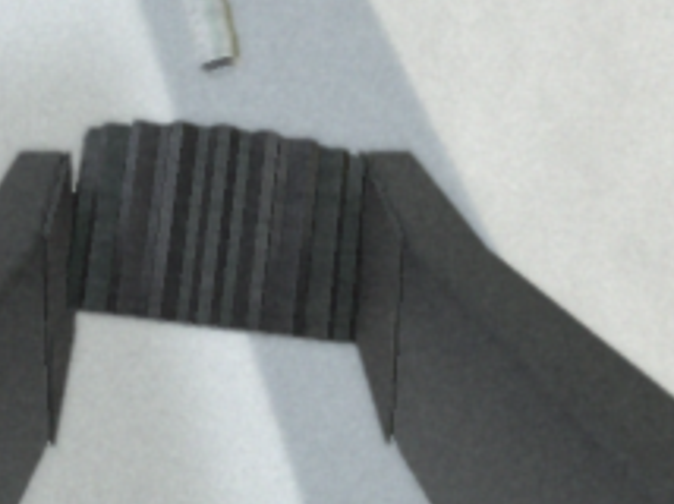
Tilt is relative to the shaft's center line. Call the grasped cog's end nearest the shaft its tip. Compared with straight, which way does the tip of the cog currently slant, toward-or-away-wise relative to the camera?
Toward the camera
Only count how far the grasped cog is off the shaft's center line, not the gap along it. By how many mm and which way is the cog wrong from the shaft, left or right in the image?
1.5 mm left
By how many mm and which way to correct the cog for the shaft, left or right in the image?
1.5 mm right
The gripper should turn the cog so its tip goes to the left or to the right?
So the tip goes to the left.
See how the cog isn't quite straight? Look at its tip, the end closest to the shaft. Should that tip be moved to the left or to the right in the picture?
Left
